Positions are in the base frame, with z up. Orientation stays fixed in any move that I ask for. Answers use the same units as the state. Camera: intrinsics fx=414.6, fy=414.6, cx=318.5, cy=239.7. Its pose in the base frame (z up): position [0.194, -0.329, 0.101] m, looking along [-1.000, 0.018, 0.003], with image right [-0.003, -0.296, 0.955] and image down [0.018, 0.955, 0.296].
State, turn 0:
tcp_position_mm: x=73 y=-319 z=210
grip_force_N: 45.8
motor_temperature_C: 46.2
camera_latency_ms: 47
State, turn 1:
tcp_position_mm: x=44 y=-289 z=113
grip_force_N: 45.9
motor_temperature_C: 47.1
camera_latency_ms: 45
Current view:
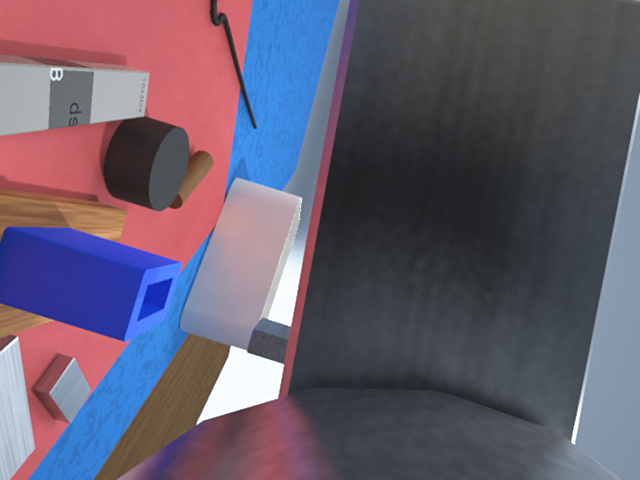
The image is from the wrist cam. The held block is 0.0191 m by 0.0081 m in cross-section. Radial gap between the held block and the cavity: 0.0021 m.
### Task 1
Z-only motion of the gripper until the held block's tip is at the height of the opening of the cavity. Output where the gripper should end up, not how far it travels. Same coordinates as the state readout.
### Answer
x=44 y=-289 z=77
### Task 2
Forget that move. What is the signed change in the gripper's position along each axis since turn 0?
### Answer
x=-29 y=30 z=-97
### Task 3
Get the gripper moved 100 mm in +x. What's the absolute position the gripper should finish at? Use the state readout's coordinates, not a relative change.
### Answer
x=144 y=-289 z=113
